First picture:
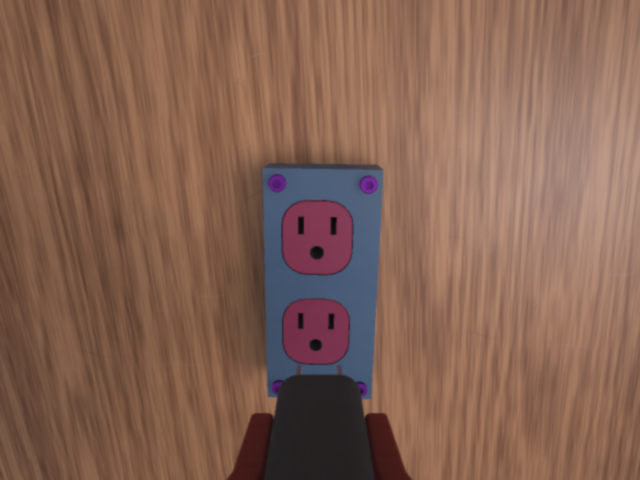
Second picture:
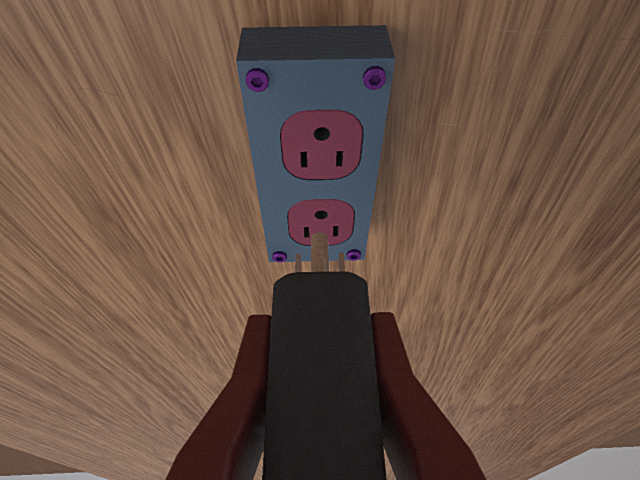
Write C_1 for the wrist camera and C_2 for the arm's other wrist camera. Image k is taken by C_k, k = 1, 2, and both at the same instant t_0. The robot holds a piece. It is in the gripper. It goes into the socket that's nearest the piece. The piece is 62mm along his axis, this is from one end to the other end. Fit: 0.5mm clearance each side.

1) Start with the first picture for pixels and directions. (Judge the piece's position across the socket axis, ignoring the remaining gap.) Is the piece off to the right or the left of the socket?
It's off to the right.

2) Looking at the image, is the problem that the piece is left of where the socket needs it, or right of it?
It's right of it.

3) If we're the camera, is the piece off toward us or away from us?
toward us
